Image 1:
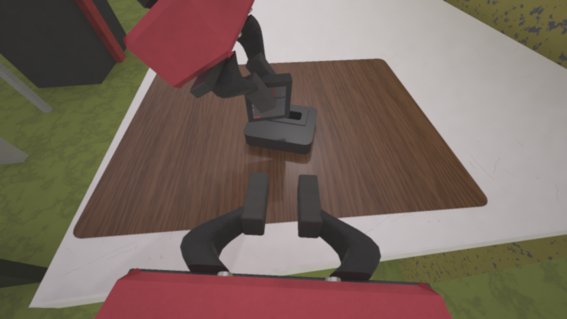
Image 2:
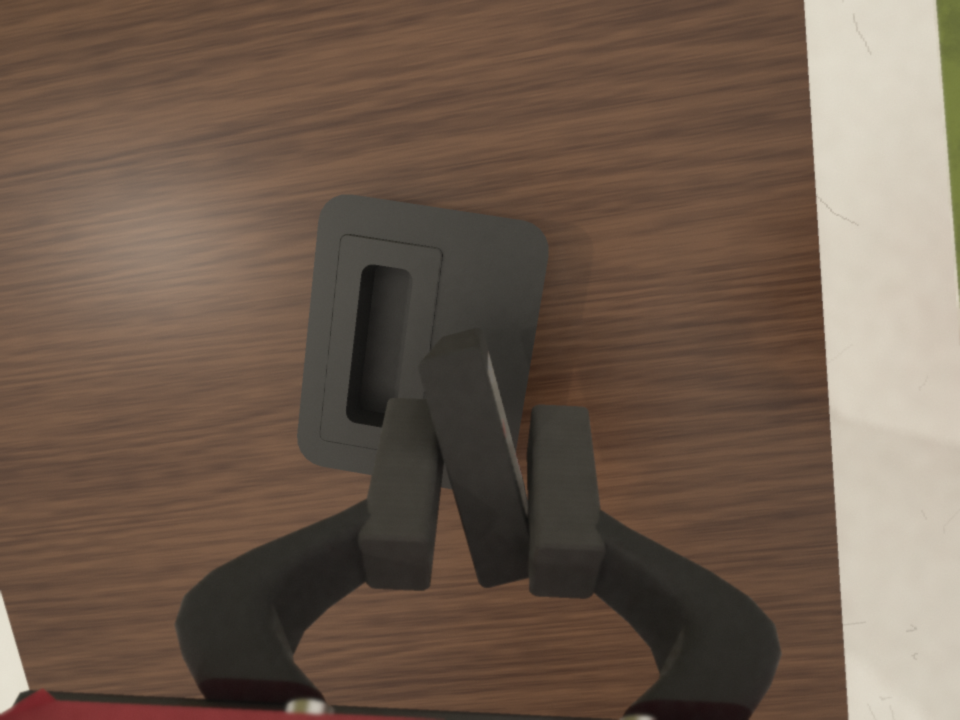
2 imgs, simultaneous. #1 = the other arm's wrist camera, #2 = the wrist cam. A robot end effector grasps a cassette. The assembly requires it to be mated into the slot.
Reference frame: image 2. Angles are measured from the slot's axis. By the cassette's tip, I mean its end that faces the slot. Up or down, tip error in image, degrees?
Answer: Down 3°

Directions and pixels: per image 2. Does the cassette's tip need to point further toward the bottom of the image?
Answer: No

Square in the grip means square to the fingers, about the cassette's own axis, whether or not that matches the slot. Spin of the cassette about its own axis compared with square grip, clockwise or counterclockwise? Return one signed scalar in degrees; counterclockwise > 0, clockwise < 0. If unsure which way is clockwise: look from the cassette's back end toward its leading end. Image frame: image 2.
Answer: +18

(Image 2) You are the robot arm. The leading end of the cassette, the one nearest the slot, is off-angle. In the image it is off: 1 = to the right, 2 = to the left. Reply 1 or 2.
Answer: 2

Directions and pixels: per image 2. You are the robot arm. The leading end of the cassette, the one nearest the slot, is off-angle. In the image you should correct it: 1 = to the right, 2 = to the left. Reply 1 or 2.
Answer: 1

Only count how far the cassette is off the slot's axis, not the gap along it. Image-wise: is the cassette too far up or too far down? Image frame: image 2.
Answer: Too far down

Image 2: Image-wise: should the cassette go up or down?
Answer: Up

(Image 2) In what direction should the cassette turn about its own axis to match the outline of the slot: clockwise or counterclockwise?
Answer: clockwise

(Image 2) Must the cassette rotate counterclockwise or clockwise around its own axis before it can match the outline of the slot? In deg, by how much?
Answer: clockwise, 24°
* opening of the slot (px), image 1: x=282, y=113
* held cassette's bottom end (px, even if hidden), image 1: x=268, y=116
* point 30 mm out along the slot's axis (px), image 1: x=282, y=91
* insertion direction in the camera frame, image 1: [0.00, 0.60, 0.80]
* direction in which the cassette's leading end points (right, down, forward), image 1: [-0.04, 0.53, 0.85]
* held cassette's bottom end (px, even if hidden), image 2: x=482, y=415
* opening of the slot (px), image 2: x=378, y=347
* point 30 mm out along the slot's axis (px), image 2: x=344, y=368
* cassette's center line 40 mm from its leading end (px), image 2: x=480, y=464
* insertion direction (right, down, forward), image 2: [0.08, -0.17, 0.98]
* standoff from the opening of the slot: 22 mm
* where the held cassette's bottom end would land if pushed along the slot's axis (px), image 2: x=489, y=394
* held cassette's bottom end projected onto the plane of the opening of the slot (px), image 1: x=269, y=131
